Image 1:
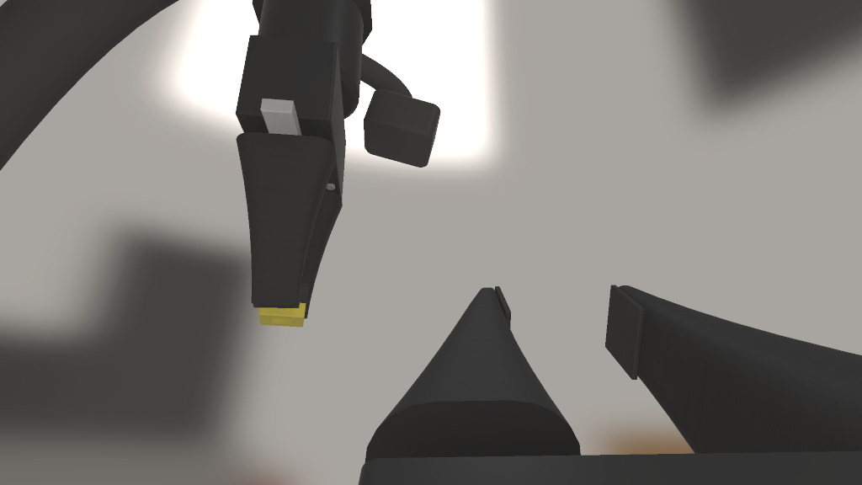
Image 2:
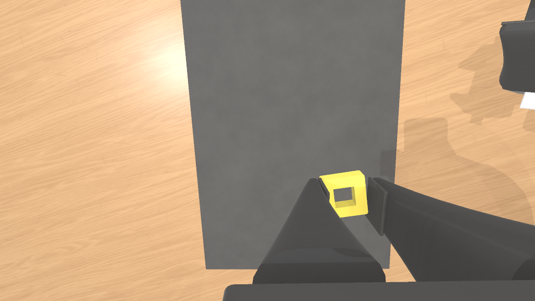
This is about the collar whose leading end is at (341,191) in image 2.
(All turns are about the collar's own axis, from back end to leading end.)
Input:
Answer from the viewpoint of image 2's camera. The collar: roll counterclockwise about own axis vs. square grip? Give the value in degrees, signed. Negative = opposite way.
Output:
9
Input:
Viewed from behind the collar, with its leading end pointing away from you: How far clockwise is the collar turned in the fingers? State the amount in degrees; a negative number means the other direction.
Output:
-9
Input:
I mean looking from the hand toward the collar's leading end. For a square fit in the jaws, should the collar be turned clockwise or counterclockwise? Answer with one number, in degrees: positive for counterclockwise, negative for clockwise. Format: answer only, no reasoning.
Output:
-9
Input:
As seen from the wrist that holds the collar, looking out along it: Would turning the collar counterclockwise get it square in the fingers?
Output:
No
